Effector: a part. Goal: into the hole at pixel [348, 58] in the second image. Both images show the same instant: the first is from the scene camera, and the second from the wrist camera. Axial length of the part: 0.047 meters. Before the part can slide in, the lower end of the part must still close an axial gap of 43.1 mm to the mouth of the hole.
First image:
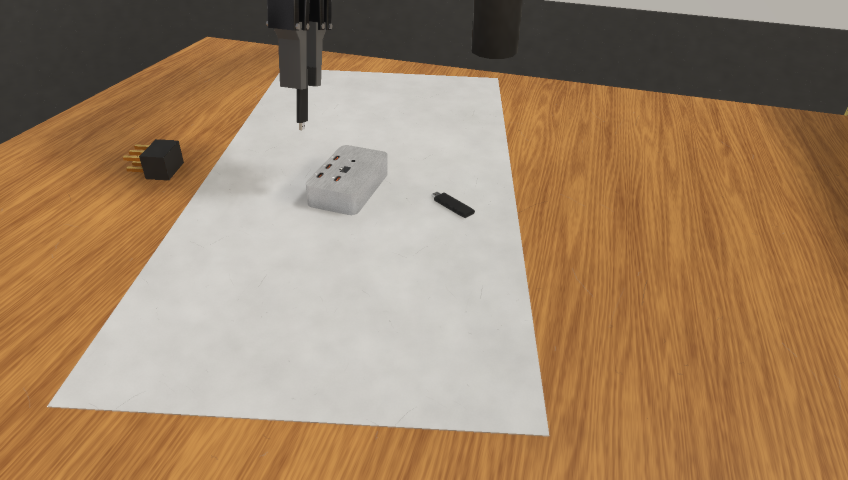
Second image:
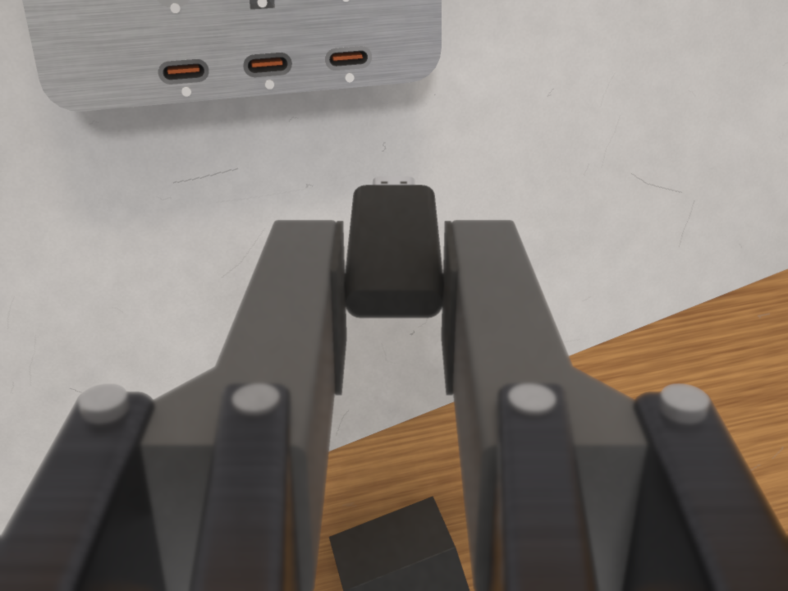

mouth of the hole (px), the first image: [320, 175]
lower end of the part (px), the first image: [302, 129]
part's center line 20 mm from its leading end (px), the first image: [302, 107]
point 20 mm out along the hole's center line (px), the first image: [318, 155]
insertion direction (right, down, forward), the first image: [-0.03, 0.80, 0.60]
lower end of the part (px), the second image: [393, 182]
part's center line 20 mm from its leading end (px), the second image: [393, 225]
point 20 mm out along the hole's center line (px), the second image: [368, 79]
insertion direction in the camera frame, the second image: [-0.25, -0.45, 0.86]
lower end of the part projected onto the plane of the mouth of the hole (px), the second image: [348, 120]
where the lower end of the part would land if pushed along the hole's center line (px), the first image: [306, 172]
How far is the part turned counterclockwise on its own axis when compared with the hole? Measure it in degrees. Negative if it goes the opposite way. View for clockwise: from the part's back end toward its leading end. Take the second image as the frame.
-1
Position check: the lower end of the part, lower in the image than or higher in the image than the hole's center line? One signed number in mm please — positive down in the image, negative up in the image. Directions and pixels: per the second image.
+14
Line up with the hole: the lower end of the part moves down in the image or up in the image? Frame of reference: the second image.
up
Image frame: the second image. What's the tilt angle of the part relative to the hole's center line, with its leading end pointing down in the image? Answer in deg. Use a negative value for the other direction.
-2
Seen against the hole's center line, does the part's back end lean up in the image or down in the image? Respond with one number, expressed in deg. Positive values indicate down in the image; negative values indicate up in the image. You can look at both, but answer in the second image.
+2
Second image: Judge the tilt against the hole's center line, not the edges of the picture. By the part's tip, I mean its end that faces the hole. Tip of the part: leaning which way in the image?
Right
